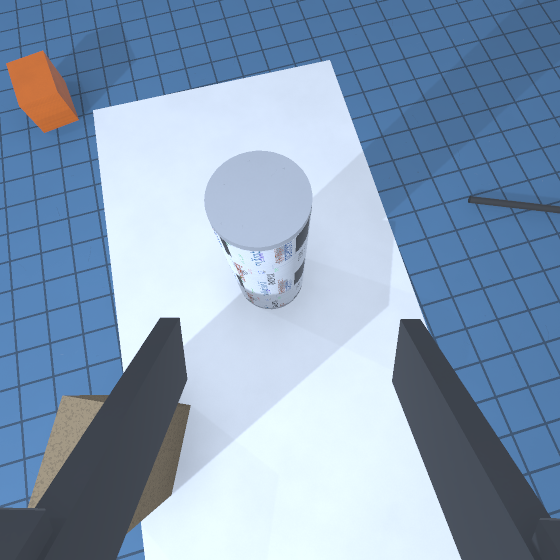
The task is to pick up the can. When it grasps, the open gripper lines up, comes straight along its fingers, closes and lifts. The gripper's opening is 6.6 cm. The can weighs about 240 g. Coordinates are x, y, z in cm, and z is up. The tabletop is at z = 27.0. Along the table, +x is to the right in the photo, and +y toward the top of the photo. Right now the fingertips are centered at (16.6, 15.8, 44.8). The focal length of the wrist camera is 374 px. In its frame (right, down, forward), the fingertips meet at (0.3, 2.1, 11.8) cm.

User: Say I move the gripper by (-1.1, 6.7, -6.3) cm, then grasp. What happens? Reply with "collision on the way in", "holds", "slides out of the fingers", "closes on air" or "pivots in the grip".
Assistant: holds
